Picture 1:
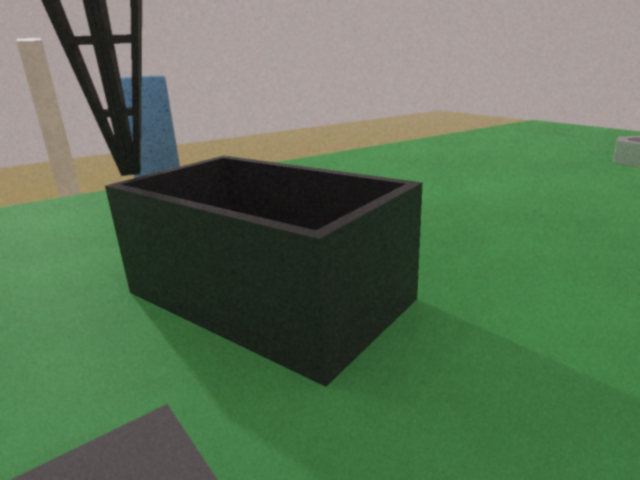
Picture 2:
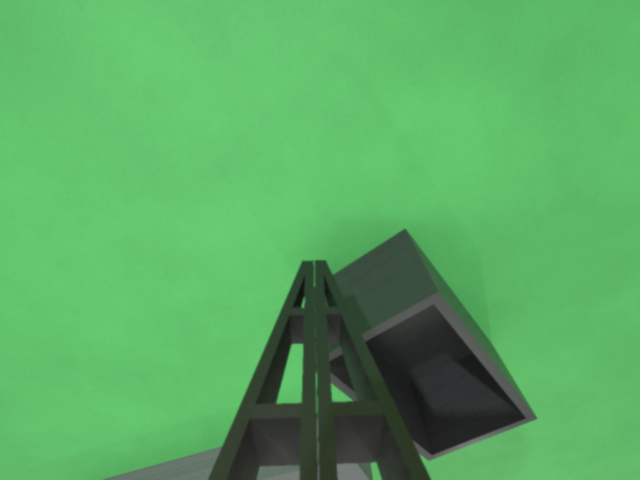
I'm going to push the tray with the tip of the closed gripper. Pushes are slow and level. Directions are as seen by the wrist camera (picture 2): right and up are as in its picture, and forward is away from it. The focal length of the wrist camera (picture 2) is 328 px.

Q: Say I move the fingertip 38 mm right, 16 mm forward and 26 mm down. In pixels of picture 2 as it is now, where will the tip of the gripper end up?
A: (411, 327)

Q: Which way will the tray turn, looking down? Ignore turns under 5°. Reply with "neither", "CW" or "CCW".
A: CW
